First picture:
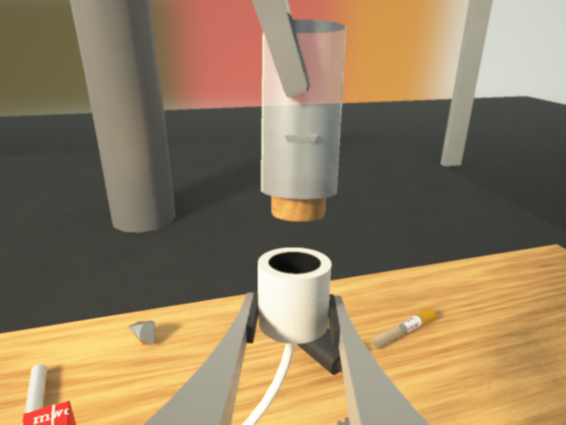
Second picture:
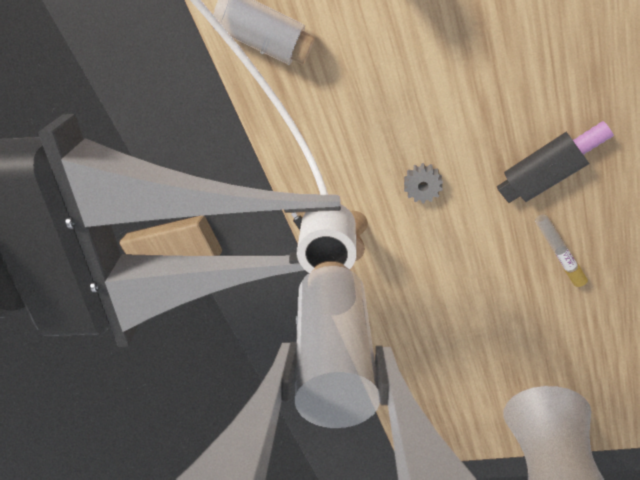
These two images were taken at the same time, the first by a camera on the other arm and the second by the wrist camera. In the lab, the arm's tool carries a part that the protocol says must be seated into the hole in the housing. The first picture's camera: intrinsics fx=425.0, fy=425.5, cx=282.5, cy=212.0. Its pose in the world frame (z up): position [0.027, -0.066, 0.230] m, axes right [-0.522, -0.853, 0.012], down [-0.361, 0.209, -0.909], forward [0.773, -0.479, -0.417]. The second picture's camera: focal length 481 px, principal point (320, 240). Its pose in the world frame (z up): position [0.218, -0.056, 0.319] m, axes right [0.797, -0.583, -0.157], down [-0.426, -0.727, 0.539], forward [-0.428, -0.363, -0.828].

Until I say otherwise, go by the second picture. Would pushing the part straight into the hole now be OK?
Not yet. Swing the part's rear end 4 degrees to the left, pivoting on its tip. Move the part 2.4 mm to the left and 0.6 mm nearer to the camera. Then slide it straight in.
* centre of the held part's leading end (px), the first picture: (298, 214)
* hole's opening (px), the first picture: (294, 262)
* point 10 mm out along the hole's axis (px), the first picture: (295, 234)
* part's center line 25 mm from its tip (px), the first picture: (300, 138)
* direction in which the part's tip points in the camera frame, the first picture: [-0.02, 0.97, 0.26]
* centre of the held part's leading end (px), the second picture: (330, 279)
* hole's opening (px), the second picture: (326, 254)
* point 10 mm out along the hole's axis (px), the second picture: (325, 268)
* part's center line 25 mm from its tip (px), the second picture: (333, 323)
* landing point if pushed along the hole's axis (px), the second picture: (332, 255)
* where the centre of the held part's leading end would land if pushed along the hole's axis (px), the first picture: (296, 259)
